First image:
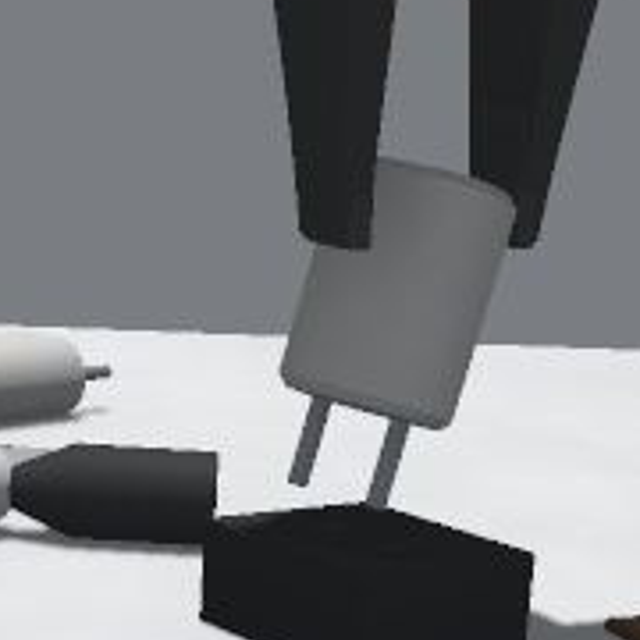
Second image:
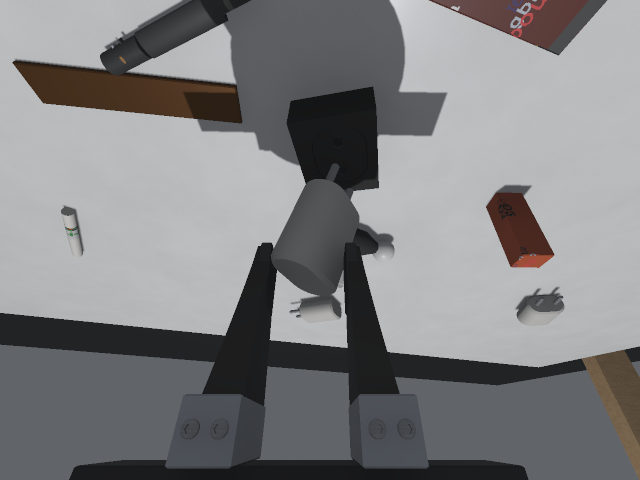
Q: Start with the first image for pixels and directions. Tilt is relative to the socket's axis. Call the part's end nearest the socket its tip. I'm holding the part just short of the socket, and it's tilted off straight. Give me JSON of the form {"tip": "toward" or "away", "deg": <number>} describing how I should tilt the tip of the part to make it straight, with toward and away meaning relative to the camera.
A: {"tip": "away", "deg": 12}
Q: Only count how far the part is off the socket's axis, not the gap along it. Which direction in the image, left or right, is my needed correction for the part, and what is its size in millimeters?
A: Right, 6.8 mm
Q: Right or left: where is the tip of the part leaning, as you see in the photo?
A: left
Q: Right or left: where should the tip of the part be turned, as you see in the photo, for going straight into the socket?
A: right
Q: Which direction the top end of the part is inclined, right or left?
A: It is inclined to the right.
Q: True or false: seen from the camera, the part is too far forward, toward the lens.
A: False
